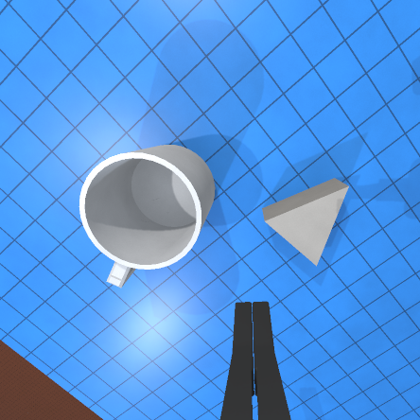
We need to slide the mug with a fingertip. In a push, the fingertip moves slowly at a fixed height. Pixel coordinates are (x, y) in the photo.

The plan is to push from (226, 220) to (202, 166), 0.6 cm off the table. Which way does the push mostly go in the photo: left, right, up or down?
up

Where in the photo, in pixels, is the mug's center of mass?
(158, 203)

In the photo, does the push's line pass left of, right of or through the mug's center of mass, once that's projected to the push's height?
Right of it

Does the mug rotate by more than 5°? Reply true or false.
true
